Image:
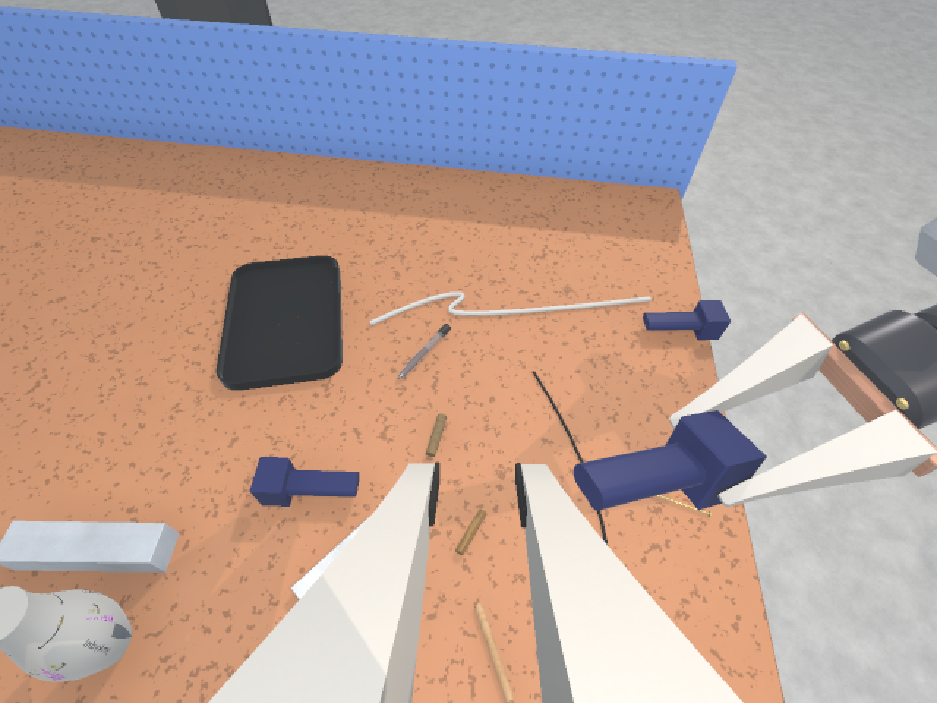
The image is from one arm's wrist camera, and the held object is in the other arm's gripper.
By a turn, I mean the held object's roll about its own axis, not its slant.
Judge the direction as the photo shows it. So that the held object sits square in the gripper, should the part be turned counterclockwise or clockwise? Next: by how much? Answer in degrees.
Clockwise, 13°
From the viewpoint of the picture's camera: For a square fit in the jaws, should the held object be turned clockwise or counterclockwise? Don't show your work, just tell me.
Clockwise
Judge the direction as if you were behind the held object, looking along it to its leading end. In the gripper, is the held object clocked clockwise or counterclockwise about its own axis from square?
Clockwise
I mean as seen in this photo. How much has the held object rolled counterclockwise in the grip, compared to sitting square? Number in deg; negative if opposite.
13
